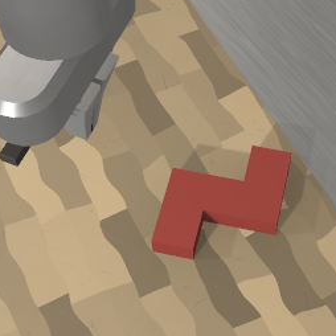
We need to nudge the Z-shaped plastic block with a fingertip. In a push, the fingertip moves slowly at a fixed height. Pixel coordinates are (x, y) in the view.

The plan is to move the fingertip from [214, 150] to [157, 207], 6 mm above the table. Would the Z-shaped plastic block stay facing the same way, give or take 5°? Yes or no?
No
